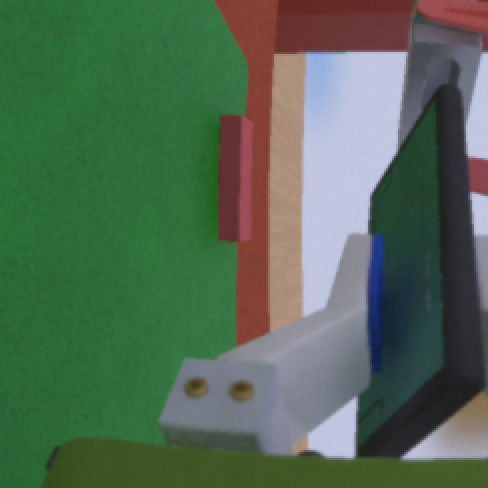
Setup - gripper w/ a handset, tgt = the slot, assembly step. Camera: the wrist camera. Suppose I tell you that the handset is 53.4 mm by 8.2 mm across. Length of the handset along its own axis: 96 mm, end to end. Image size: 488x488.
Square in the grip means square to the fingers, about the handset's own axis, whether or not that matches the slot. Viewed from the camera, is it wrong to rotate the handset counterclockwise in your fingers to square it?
No
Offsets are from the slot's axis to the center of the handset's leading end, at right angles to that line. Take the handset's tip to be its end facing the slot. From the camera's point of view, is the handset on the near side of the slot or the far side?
The near side.
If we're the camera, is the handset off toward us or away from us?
toward us
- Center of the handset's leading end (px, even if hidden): (413, 147)
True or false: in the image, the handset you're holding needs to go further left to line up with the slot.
False
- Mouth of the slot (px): (434, 123)
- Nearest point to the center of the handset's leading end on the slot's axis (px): (434, 155)
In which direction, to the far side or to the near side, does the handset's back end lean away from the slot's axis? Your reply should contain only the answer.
Near side
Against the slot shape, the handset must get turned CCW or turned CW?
CCW
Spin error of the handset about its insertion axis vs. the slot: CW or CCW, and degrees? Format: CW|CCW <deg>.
CW 21
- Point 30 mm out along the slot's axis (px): (434, 193)
